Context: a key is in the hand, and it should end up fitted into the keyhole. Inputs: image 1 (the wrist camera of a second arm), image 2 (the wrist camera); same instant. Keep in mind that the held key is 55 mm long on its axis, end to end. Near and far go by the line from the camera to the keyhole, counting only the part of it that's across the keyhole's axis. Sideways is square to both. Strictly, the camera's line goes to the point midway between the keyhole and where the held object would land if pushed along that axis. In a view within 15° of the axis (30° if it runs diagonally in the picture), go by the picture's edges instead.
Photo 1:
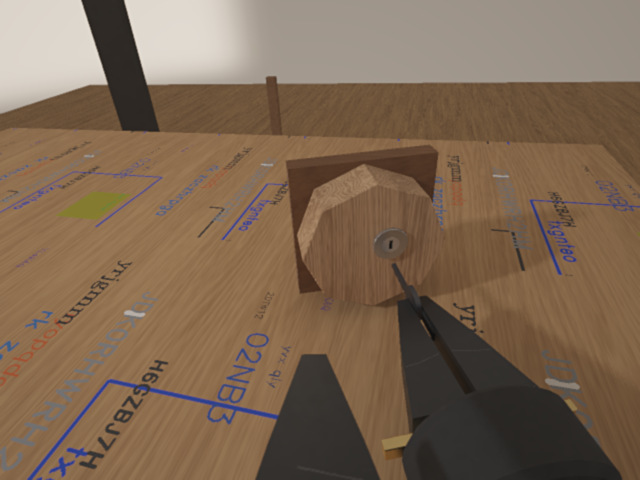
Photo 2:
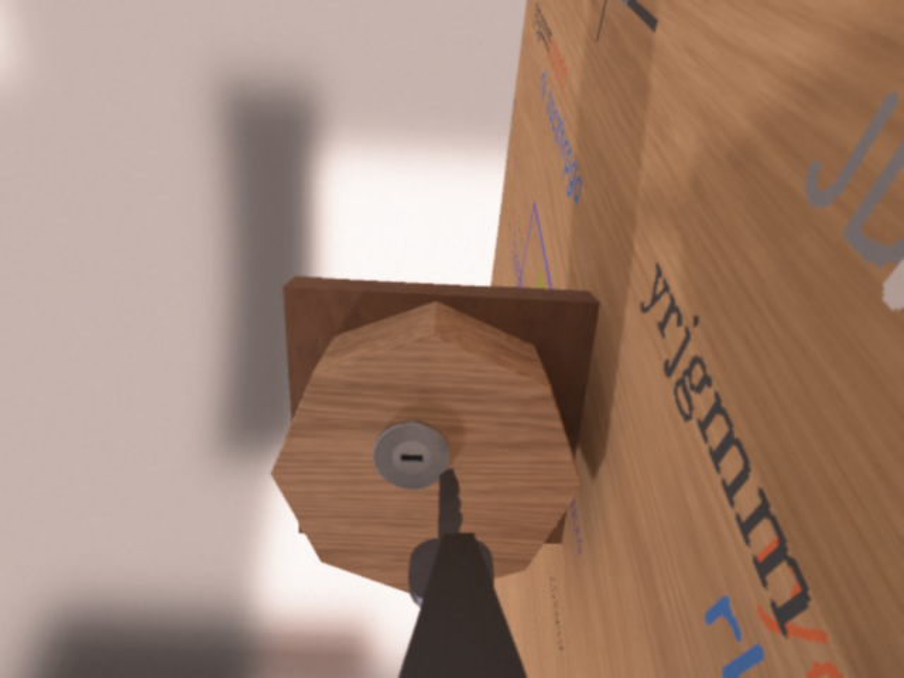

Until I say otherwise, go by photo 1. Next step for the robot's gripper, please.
Twist the key 4° clockwise, as seen from its rear end. Move the key 5.8 mm right and 12.2 mm to the near side. Then guide it straight in.

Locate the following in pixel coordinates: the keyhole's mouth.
(390, 244)

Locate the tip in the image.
(392, 264)

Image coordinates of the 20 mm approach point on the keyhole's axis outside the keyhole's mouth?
(399, 259)

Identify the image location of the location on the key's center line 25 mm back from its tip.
(403, 285)

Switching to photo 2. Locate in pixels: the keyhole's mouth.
(411, 457)

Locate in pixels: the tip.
(450, 472)

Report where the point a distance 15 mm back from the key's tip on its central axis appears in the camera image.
(450, 500)

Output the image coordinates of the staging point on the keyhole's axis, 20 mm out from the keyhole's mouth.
(407, 494)

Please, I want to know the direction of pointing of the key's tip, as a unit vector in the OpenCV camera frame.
[-0.01, -0.35, 0.94]

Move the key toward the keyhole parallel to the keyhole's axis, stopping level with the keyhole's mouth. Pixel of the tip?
(450, 459)

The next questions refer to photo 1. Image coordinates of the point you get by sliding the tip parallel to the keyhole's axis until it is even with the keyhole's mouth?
(390, 259)

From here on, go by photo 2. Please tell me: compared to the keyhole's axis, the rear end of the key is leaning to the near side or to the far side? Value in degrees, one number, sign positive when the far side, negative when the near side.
0
